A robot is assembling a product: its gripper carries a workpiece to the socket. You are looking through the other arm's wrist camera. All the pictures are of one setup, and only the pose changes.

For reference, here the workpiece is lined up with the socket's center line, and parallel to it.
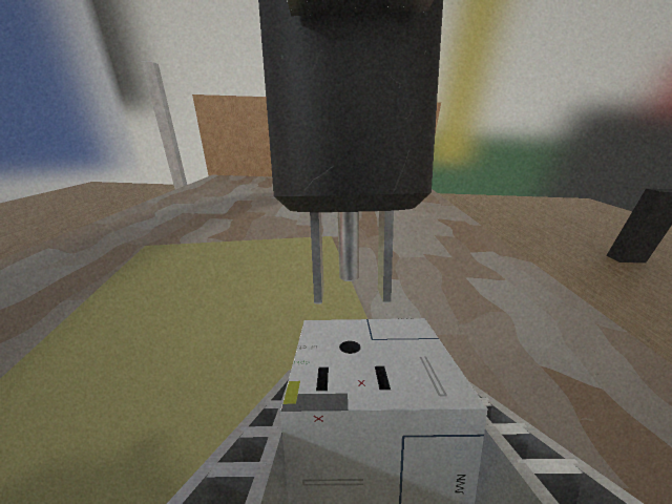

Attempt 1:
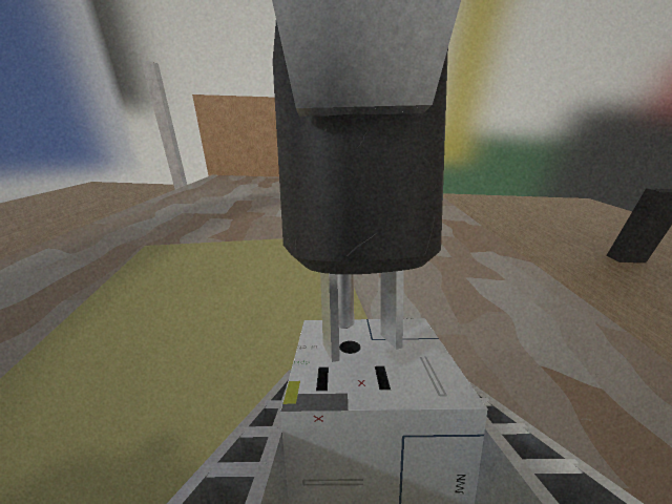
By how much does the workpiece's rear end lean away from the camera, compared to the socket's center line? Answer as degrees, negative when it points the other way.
5

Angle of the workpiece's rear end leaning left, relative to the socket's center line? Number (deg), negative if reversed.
0

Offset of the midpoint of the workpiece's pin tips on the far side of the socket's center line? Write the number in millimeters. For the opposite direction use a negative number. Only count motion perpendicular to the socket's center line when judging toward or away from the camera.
-3

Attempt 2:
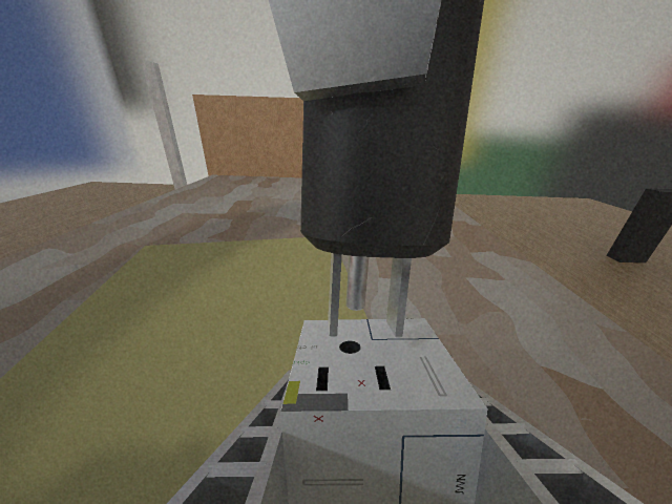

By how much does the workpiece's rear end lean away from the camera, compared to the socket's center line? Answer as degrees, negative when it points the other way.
2

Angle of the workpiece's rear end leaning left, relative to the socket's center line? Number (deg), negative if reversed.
-4

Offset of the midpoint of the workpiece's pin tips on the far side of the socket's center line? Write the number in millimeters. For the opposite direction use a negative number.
0

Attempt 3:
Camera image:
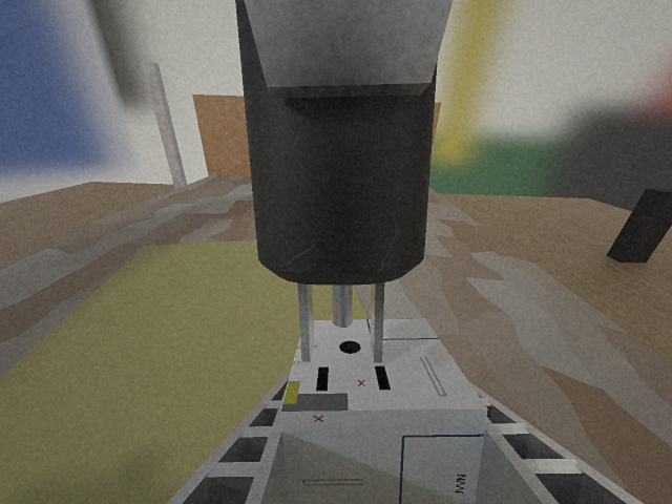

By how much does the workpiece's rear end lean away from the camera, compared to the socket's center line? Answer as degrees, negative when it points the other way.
0

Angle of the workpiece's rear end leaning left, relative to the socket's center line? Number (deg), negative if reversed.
0

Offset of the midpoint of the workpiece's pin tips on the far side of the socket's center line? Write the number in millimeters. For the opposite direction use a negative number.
-4

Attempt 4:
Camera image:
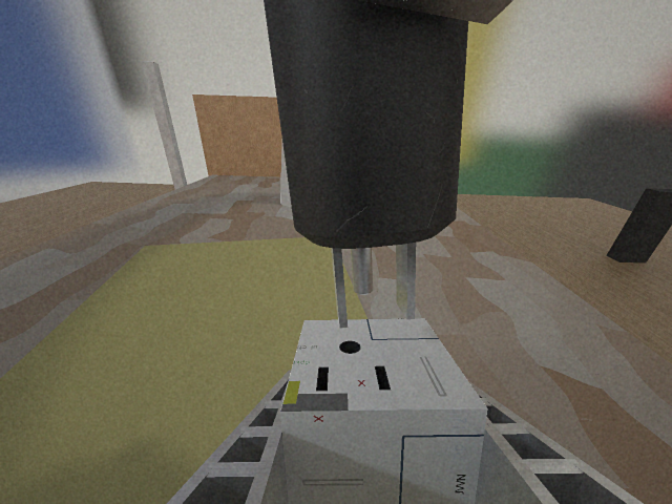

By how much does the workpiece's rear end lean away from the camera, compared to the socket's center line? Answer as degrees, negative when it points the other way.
-5

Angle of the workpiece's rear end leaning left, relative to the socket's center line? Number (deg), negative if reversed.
3

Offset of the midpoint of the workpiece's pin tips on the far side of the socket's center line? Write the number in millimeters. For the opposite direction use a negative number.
0

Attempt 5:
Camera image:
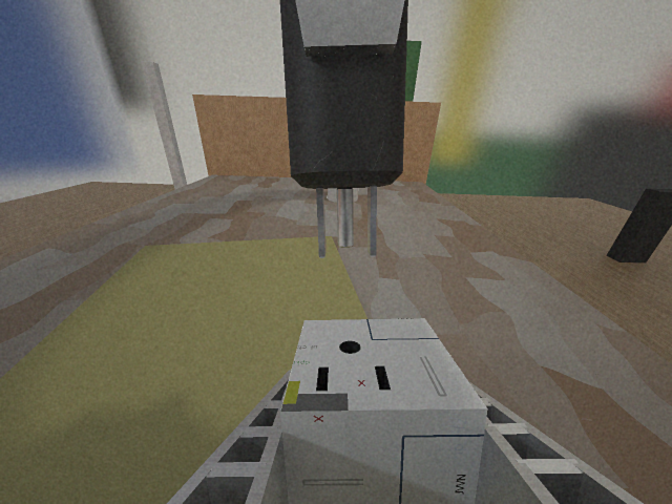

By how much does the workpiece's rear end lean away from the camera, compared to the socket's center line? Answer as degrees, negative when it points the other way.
1

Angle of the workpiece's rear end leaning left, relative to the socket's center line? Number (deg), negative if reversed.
0

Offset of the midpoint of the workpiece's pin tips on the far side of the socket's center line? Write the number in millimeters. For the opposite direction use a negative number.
17

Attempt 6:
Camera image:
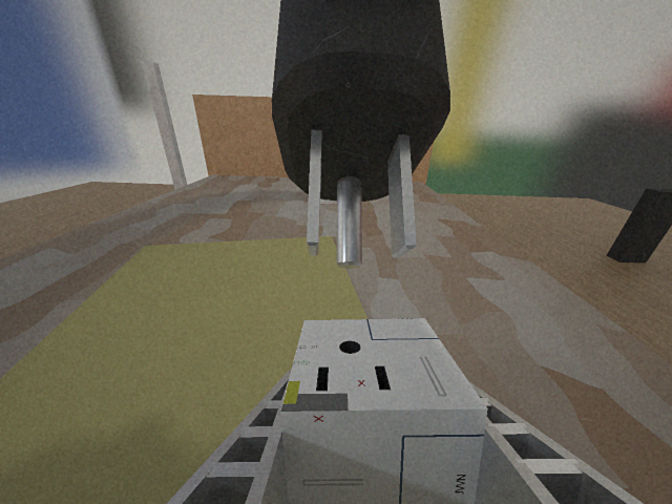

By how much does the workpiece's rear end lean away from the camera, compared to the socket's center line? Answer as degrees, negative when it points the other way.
27

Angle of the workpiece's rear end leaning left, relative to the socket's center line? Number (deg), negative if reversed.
0

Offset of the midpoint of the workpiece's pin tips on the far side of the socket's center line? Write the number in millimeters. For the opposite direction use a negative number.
-12
